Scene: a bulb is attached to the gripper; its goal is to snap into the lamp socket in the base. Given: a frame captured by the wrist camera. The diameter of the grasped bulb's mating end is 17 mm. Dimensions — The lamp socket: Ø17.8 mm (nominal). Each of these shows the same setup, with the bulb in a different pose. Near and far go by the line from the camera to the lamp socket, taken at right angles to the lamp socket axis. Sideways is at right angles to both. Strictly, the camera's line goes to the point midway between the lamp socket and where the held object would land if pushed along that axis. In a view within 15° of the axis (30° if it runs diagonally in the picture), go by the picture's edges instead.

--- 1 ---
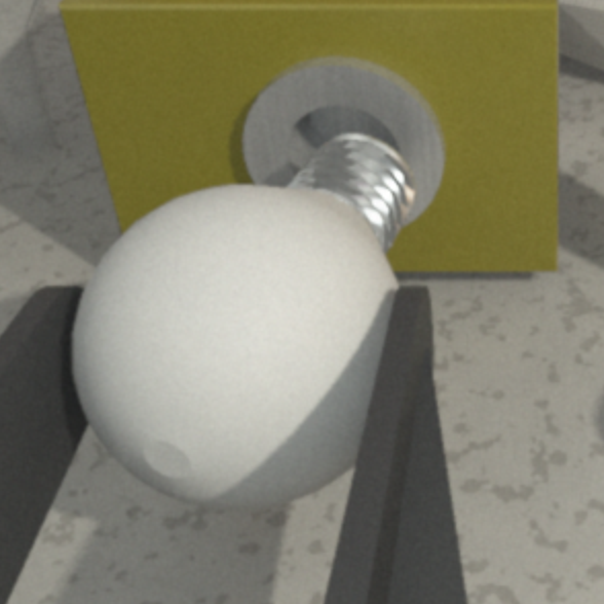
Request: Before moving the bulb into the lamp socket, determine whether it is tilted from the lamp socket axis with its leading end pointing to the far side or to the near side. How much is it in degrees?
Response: 4.8° to the near side
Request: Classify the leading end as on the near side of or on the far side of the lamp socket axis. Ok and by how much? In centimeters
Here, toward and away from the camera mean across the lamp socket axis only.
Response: 0.19 cm to the near side
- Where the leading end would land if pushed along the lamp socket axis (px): [372, 154]
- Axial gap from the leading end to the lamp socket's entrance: 0.78 cm

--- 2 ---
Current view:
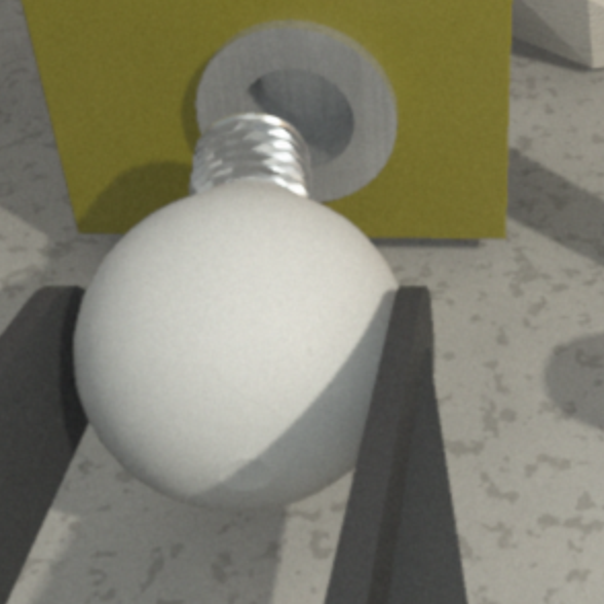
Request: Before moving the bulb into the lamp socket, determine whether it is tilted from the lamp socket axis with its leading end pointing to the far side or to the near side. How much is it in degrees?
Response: 2.6° to the near side
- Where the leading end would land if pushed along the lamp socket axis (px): [267, 116]
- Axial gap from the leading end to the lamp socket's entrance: 1.26 cm

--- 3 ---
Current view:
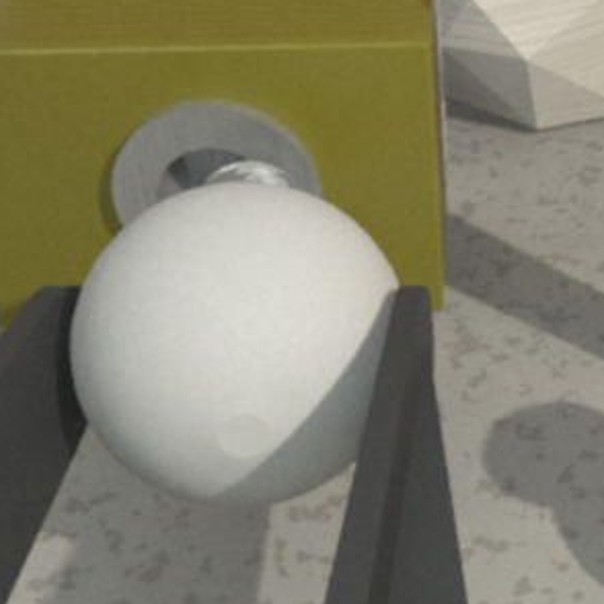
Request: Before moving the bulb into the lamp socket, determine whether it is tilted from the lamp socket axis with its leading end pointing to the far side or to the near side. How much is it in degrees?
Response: 8.3° to the far side
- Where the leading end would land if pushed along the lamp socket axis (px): [253, 201]
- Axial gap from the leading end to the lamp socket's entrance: 0.27 cm

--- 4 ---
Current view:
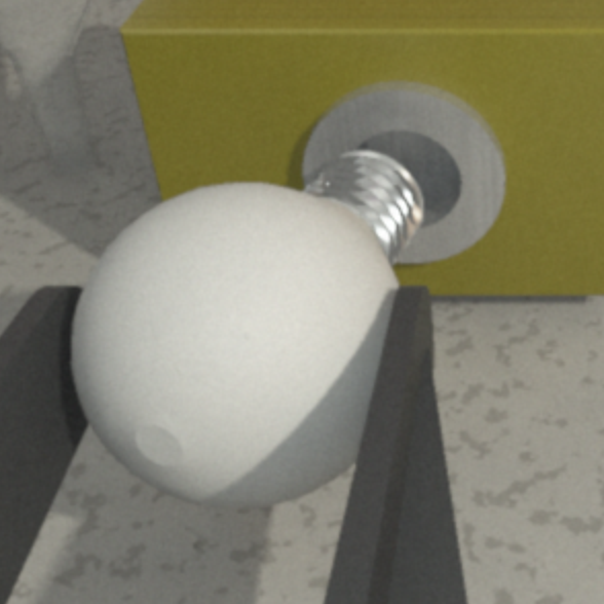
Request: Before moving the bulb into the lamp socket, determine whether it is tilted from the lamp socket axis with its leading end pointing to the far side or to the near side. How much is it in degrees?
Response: 0.3° to the far side
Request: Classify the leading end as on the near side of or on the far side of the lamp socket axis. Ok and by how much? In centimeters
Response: 0.16 cm to the far side
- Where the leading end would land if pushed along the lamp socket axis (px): [377, 183]
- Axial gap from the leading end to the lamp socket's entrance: 0.44 cm

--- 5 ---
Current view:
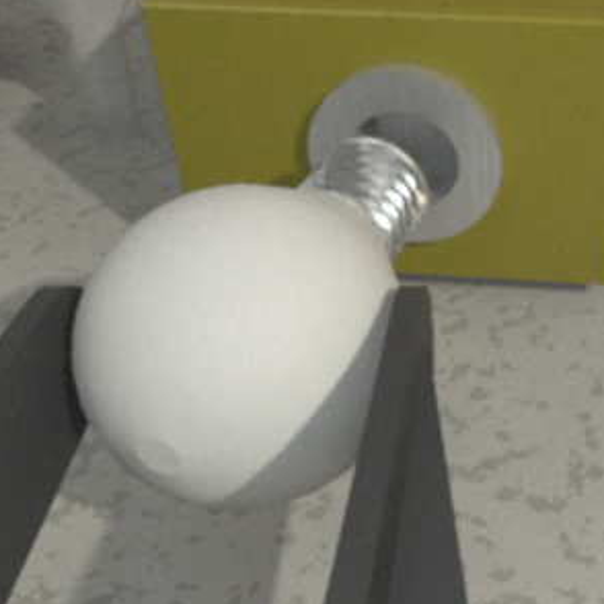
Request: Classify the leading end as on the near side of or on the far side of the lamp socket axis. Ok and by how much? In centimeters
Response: 0.15 cm to the near side
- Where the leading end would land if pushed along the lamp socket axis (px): [394, 148]
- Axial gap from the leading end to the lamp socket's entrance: 1.09 cm

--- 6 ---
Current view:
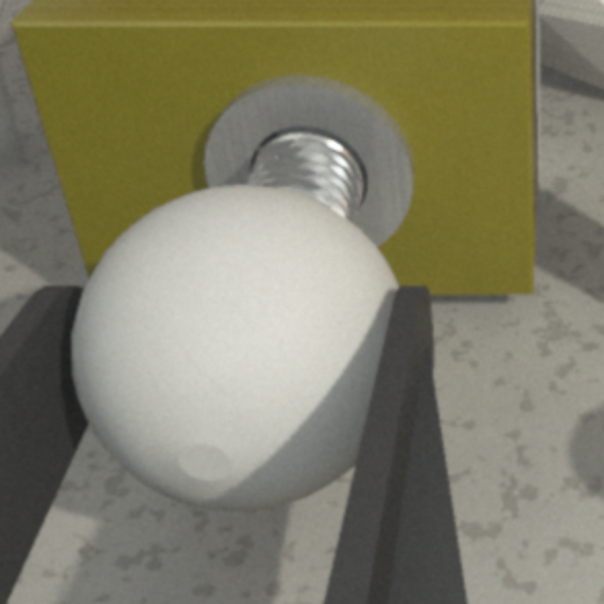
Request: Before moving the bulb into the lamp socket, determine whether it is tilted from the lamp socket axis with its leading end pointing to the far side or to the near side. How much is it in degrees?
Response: 0.0°
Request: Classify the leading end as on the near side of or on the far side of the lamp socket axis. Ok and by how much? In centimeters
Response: 0.00 cm
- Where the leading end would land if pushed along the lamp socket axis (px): [309, 178]
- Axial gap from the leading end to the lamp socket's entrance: 0.01 cm

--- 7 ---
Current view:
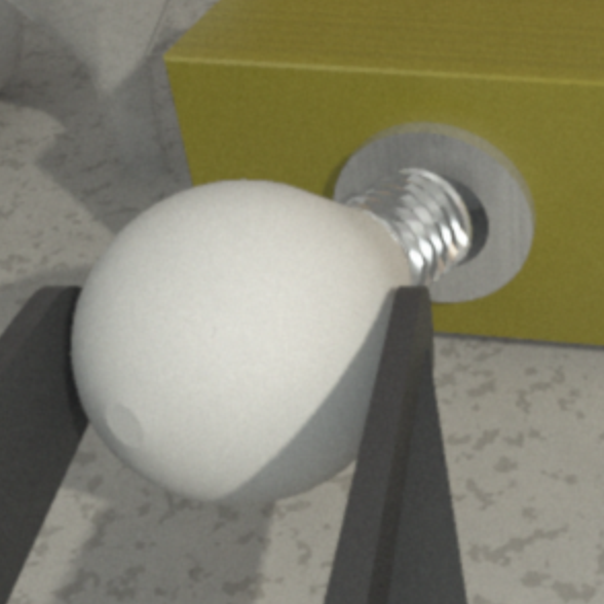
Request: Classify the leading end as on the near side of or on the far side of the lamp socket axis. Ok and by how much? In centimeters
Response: 0.22 cm to the near side
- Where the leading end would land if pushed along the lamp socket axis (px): [430, 208]
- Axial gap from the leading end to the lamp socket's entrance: 0.29 cm

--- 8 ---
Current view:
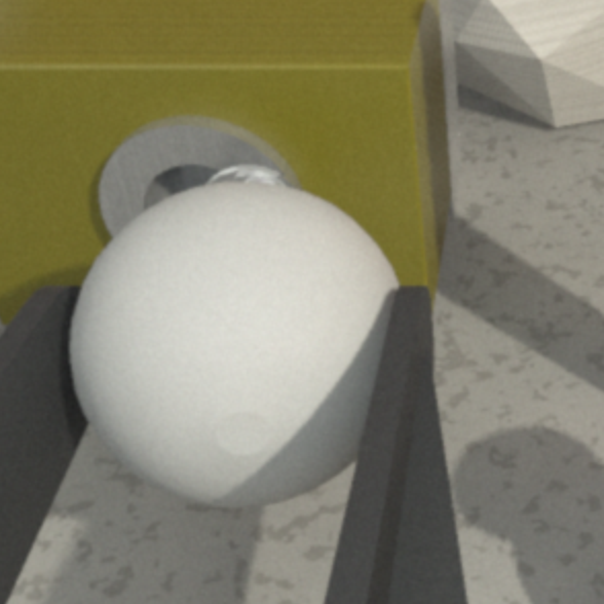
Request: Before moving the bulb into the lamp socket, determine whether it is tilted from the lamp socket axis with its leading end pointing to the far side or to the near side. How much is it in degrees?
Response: 14.5° to the far side
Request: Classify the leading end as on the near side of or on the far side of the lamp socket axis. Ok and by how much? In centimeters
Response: 0.53 cm to the near side
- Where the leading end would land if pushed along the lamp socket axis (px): [253, 205]
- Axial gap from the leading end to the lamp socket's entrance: 0.23 cm
